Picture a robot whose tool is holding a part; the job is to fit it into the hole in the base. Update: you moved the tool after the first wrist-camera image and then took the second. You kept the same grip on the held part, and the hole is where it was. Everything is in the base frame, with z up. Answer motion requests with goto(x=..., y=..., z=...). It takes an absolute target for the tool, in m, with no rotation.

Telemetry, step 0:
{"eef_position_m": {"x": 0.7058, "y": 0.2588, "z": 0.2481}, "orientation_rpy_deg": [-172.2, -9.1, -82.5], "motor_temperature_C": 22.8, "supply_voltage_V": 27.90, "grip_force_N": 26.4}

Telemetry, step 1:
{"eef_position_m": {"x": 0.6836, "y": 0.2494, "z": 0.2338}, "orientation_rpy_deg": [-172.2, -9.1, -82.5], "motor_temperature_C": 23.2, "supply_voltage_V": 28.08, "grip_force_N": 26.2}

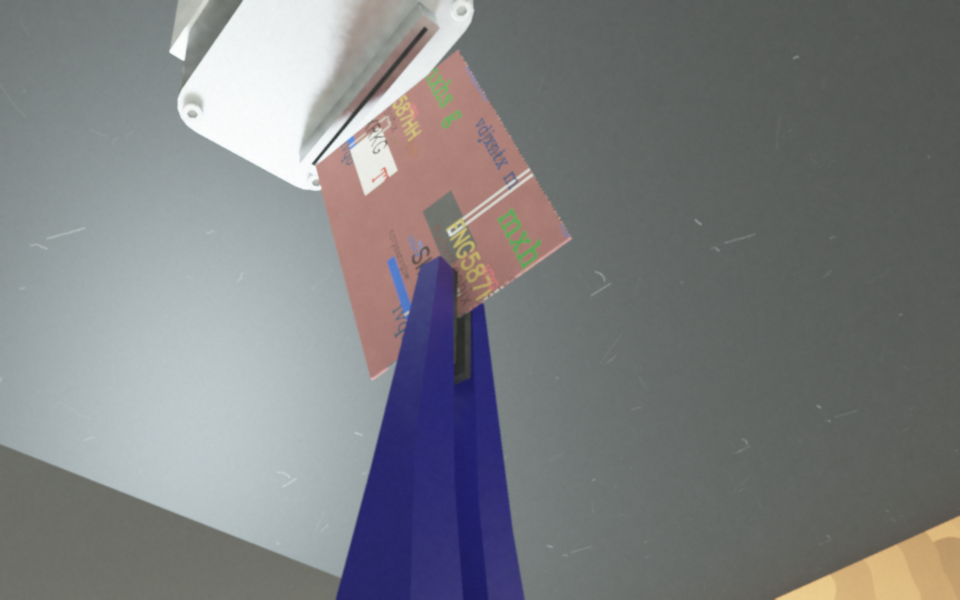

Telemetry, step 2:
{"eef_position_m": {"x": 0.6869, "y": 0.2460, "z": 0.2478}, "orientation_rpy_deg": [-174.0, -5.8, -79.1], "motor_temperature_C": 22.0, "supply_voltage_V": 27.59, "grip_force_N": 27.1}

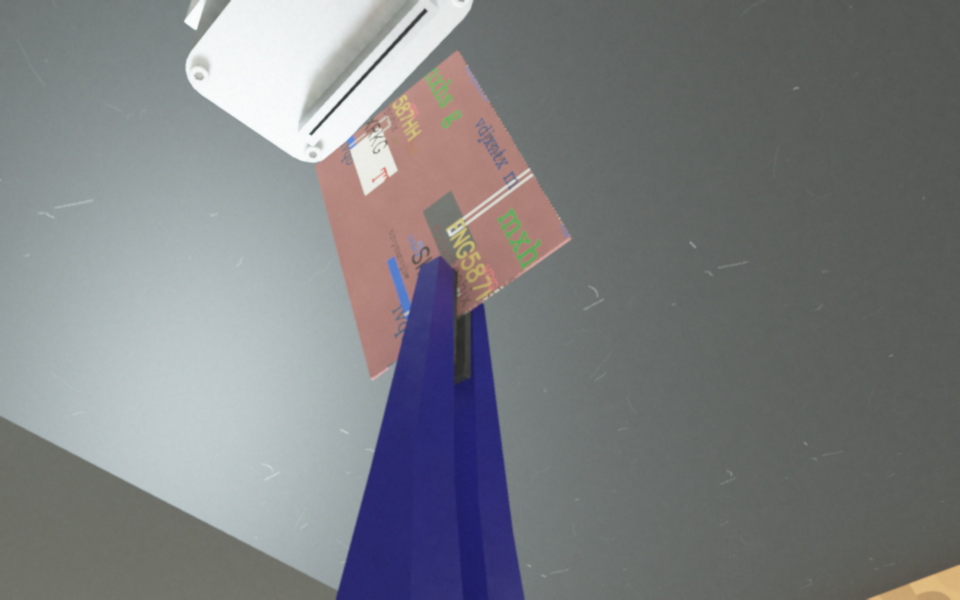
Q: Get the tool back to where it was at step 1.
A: goto(x=0.6836, y=0.2494, z=0.2338)
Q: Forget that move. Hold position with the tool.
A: goto(x=0.6869, y=0.2460, z=0.2478)
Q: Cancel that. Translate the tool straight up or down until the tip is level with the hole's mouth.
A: goto(x=0.6869, y=0.2460, z=0.2310)
